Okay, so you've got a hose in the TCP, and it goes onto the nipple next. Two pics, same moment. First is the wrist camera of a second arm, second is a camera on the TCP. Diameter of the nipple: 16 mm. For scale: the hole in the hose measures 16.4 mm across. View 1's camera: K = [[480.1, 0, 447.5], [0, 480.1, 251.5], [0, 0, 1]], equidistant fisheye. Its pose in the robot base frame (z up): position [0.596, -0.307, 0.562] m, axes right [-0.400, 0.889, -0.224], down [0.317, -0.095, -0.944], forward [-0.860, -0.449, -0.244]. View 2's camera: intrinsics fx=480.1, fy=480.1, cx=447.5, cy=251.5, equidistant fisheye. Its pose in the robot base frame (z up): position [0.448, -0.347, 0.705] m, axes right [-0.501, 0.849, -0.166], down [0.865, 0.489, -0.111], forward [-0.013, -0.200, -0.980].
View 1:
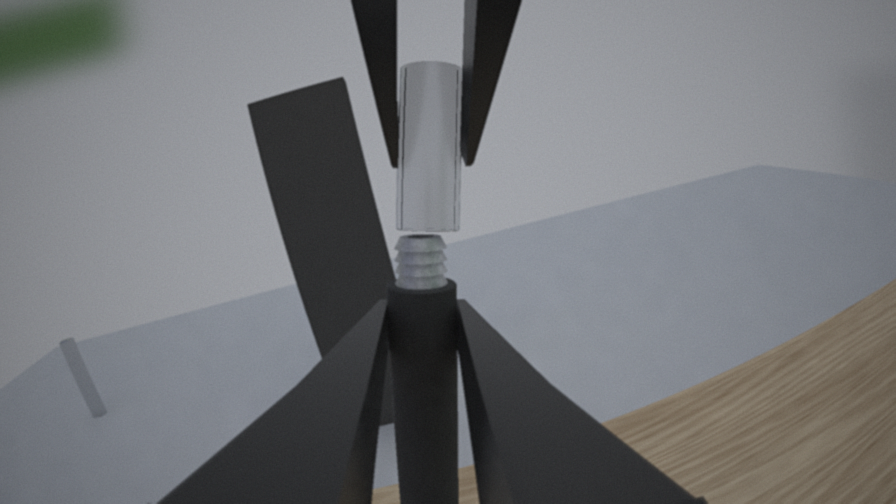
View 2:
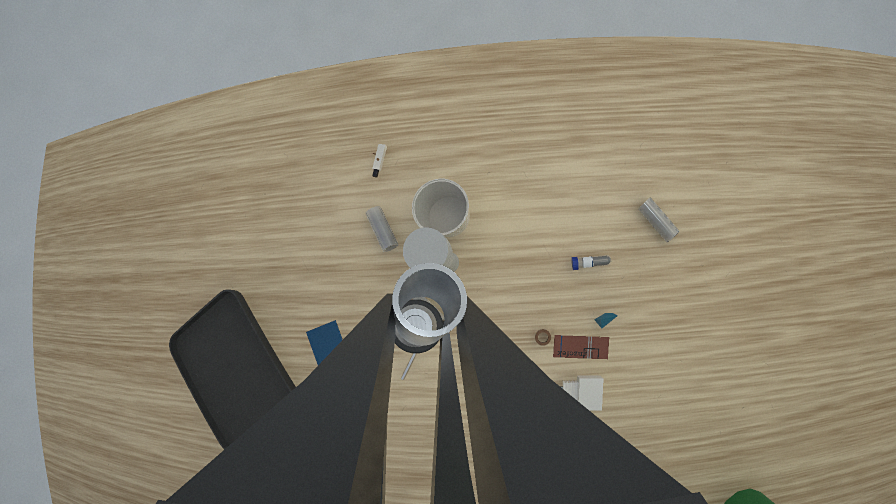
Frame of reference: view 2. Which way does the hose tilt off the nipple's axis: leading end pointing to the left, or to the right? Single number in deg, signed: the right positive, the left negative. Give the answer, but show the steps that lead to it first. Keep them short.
Leading end at [421, 318]
30 mm back along its center line: [426, 308]
If it were straight, that would be at [421, 315]
The difference has a component of 4.4 px to the right
At about 3.32 px/mm, that's 4.4 / 3.32 = 1.3 mm
Its rear end leans asin(1.3 / 30) = 2° that way, so its leading end points to the left
=> -2
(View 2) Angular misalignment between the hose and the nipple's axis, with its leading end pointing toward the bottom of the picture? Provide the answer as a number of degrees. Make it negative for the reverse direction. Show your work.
Leading end at [421, 318]
30 mm back along its center line: [426, 308]
If it were straight, that would be at [421, 315]
The difference has a component of 6.9 px toward the top of the picture
At about 3.31 px/mm, that's 6.9 / 3.31 = 2.1 mm
Its rear end leans asin(2.1 / 30) = 4° that way, so its leading end points toward the bottom of the picture
=> +4
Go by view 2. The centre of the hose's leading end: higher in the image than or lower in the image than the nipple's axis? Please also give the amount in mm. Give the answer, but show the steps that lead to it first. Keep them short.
Leading end at [421, 318], nipple at [415, 325]
Gap along the axis ≈ 1.6 mm
Pushed straight on, it lands at [421, 319]
Its miss has a component of 6.6 px toward the top of the picture
Scale that way ≈ 2.72 px/mm
Offset = 6.6 / 2.72 = 2.4 mm
=> Higher, 2.4 mm
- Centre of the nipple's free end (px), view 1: [420, 236]
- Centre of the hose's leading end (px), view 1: [427, 230]
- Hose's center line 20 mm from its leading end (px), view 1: [429, 164]
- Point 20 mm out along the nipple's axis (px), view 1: [418, 169]
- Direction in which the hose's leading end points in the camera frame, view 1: [-0.02, 1.00, 0.10]
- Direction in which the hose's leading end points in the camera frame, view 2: [-0.10, 0.24, 0.97]
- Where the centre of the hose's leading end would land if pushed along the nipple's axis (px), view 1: [427, 235]
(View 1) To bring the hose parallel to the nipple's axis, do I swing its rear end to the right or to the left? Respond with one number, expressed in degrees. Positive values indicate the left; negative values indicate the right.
+2
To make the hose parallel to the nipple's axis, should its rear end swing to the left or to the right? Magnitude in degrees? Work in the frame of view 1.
Left, 2°
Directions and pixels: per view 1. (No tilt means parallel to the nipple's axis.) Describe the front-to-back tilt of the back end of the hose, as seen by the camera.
Leaning away from the camera
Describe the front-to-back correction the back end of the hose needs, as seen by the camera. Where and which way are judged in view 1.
Leaning toward the camera
